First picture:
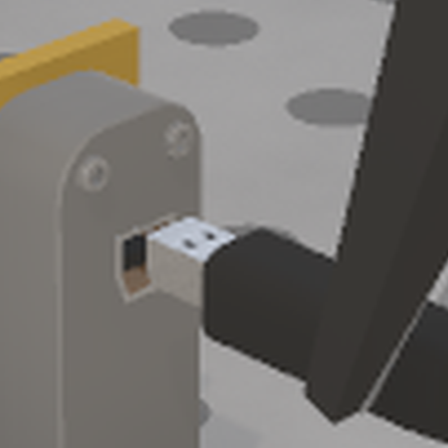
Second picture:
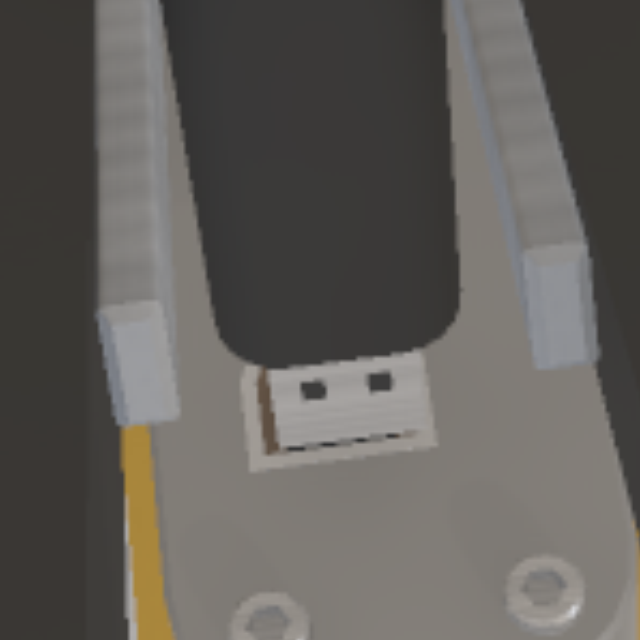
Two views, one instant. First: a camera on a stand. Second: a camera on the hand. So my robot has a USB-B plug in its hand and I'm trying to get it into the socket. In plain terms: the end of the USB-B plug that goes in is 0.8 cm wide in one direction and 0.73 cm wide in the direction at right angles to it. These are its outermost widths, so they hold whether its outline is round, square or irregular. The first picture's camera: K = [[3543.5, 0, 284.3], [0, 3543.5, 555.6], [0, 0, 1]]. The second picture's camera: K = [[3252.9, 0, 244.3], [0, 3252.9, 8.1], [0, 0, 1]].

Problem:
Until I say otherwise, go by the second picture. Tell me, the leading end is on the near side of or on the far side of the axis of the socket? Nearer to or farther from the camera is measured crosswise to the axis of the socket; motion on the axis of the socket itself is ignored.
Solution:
near side
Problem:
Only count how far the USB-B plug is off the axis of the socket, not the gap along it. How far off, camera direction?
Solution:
2.8 mm too close to the camera.
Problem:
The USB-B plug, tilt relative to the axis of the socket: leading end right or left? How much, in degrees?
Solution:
1 degree left
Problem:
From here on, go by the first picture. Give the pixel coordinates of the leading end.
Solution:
[166, 252]
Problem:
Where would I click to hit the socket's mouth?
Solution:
[145, 259]
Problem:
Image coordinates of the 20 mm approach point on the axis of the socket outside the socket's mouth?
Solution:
[260, 310]
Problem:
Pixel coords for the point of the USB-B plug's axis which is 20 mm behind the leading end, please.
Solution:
[282, 303]
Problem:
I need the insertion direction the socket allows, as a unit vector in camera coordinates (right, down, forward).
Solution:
[-0.73, -0.36, 0.58]
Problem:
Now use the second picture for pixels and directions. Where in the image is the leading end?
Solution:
[345, 384]
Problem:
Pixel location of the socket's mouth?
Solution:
[333, 384]
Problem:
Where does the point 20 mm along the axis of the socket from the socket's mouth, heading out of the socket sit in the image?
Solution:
[303, 180]
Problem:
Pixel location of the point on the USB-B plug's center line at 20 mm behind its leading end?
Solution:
[321, 172]
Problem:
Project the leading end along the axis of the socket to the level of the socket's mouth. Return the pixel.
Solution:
[351, 425]
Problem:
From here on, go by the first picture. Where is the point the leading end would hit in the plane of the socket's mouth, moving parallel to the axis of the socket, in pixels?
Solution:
[141, 241]
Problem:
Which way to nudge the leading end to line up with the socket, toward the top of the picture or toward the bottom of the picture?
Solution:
down
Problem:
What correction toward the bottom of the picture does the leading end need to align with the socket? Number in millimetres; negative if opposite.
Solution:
2.0
